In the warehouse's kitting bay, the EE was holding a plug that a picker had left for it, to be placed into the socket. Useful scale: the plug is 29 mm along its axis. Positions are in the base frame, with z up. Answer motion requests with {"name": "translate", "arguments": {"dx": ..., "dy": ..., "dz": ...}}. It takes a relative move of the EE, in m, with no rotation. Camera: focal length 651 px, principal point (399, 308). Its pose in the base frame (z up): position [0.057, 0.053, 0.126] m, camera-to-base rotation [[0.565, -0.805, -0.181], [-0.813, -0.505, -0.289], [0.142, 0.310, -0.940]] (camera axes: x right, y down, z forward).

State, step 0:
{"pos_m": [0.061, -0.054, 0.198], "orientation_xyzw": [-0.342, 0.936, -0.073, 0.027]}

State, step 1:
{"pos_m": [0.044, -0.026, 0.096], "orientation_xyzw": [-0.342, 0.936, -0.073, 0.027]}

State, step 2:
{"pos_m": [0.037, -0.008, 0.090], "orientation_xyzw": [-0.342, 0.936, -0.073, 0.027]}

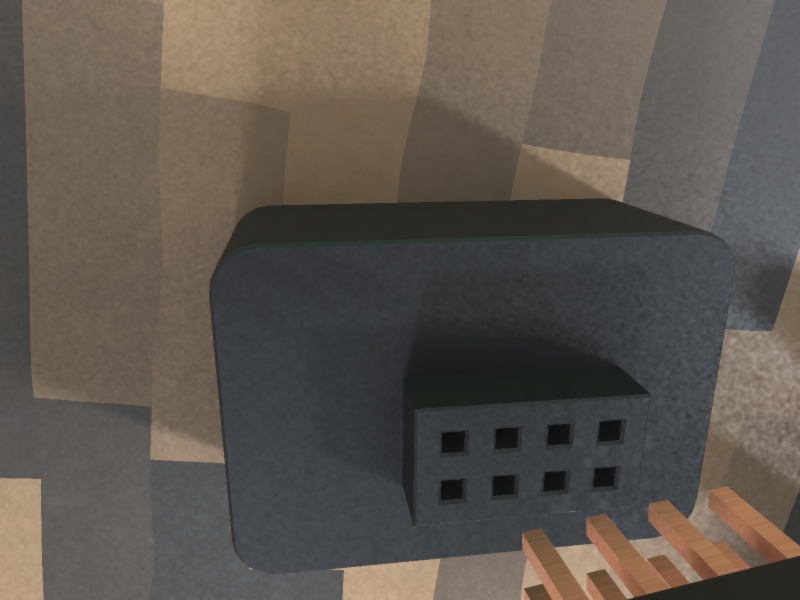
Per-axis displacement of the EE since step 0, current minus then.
[-0.024, 0.046, -0.108]
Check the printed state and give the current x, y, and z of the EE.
[0.037, -0.008, 0.090]
